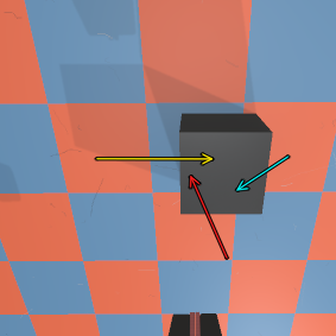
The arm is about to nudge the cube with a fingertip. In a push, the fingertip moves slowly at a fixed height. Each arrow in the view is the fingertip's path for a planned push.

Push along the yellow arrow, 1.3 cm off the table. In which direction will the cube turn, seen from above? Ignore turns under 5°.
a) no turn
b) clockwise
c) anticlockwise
a
